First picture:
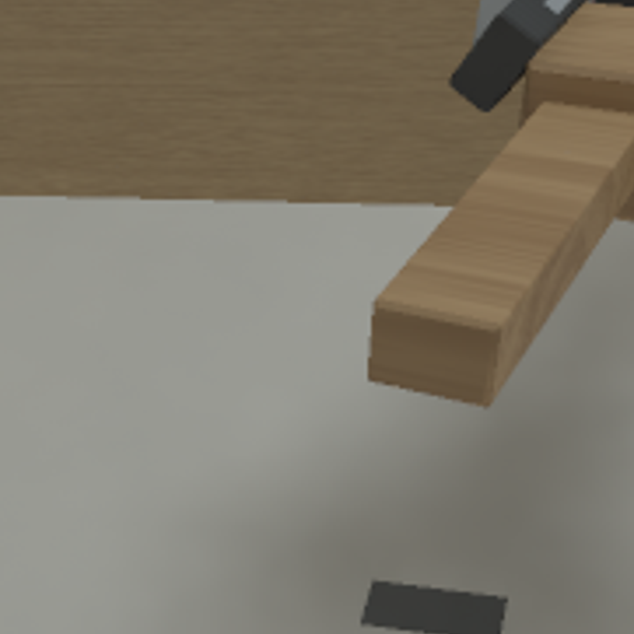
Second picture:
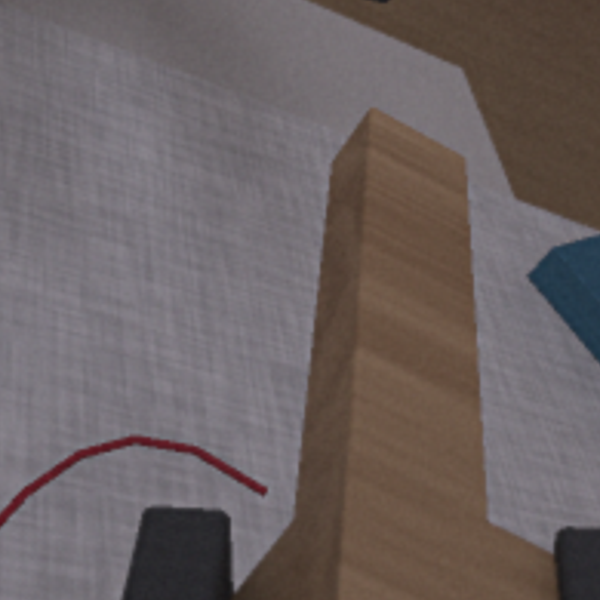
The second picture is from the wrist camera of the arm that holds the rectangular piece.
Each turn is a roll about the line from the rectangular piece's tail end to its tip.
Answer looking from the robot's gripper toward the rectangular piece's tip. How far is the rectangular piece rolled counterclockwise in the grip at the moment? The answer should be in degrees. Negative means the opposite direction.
-30
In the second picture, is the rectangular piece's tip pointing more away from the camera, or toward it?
Away
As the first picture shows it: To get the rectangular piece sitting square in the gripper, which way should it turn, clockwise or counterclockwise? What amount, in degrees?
30° clockwise
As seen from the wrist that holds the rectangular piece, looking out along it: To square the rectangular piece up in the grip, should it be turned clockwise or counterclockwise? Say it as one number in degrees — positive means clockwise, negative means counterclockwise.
-30
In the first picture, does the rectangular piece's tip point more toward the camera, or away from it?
Toward
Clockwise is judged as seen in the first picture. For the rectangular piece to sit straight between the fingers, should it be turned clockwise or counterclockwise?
Clockwise
